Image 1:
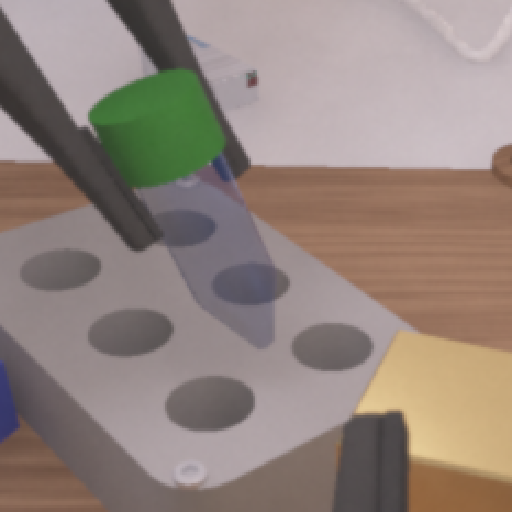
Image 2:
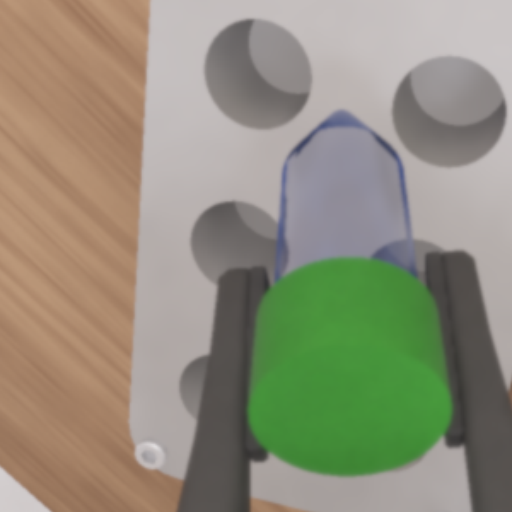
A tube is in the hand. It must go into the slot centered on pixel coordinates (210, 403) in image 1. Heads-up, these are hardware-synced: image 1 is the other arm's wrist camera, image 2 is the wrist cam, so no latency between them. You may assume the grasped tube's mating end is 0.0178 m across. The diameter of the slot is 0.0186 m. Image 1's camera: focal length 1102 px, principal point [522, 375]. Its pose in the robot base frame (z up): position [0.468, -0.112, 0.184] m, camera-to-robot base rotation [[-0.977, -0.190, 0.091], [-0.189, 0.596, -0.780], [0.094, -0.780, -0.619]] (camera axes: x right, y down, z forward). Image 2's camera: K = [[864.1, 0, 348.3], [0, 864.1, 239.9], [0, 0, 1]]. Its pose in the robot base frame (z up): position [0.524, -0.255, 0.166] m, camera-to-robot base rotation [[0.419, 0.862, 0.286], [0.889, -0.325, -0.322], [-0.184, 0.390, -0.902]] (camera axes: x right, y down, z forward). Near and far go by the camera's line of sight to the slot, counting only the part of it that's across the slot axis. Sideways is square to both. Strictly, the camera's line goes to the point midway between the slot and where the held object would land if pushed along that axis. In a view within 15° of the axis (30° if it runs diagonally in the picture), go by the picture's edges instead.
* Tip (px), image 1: [264, 342]
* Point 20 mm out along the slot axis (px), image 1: [202, 327]
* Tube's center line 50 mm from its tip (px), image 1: [163, 139]
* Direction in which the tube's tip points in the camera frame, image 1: [0.25, 0.76, 0.60]
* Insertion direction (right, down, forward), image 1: [-0.09, 0.78, 0.62]
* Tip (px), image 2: [341, 121]
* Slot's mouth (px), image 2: [448, 113]
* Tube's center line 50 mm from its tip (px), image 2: [348, 352]
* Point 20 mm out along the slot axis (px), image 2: [437, 149]
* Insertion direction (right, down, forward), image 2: [0.18, -0.39, 0.90]
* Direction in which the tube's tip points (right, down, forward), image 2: [-0.02, -0.63, 0.78]
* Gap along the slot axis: 6.9 mm
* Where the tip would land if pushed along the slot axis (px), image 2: [349, 110]
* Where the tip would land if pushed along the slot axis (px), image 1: [266, 367]

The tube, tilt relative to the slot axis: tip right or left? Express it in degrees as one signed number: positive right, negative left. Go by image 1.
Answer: 19.0

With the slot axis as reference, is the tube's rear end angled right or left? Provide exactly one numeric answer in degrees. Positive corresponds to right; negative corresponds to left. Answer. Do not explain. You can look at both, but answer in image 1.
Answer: -19.0

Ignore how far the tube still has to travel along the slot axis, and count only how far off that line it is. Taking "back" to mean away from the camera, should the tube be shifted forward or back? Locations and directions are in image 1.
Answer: forward

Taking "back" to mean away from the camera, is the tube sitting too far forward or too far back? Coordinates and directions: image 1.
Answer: too far back

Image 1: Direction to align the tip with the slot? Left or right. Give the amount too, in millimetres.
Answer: Left, 12.4 mm

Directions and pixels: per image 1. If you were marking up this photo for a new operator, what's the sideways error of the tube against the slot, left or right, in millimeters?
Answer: Right, 12.4 mm
